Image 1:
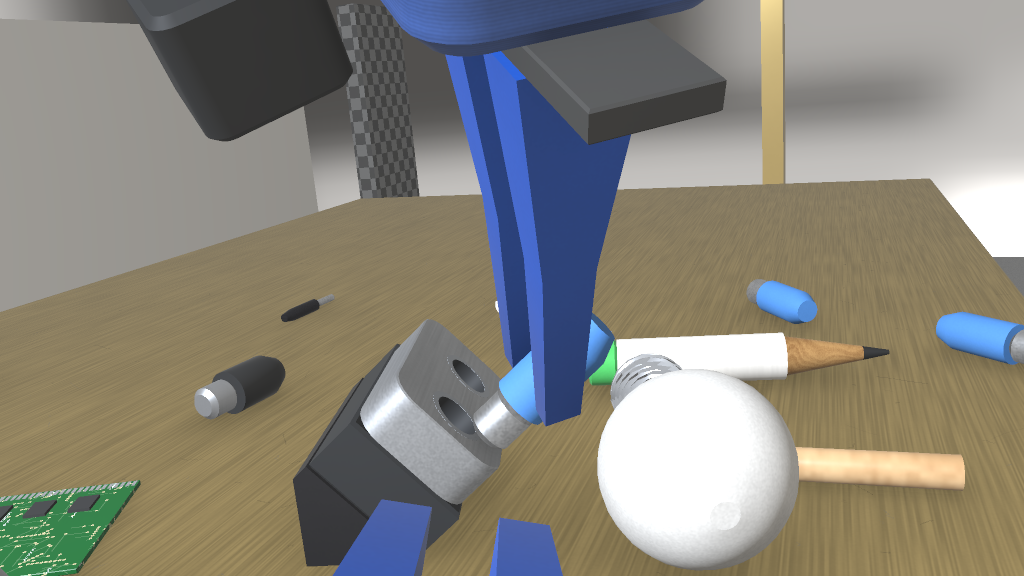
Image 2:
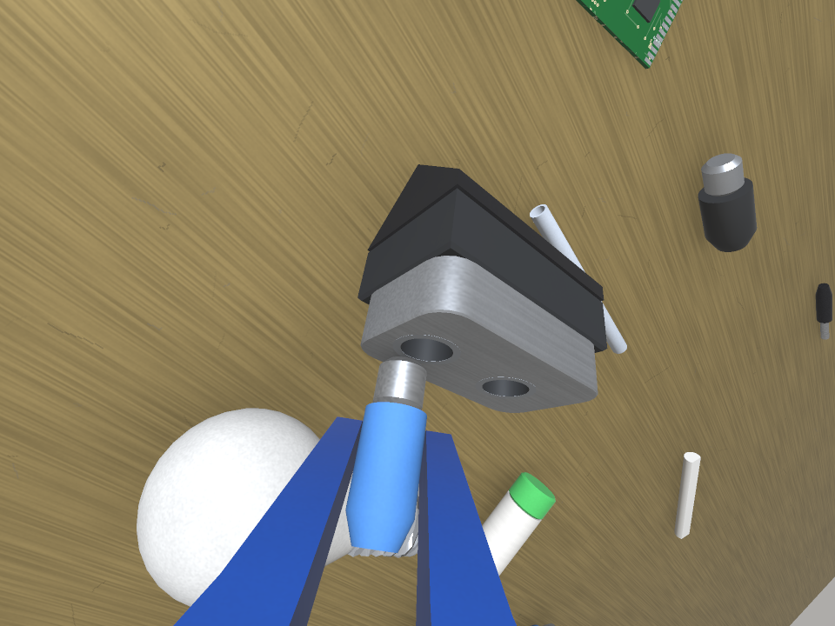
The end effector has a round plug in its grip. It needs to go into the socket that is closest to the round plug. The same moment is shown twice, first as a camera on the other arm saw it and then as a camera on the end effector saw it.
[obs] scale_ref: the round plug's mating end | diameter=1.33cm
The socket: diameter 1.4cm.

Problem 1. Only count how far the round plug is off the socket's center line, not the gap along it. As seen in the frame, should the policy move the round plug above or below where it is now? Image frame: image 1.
Above

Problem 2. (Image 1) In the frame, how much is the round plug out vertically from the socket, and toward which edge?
9.6 mm, toward the bottom edge

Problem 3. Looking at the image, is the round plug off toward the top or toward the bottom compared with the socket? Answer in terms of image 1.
It's off toward the bottom of the image.

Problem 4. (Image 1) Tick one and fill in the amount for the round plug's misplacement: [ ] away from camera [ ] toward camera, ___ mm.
Away from camera, 2.6 mm

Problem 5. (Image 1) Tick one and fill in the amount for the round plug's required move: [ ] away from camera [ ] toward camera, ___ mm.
Toward camera, 2.6 mm
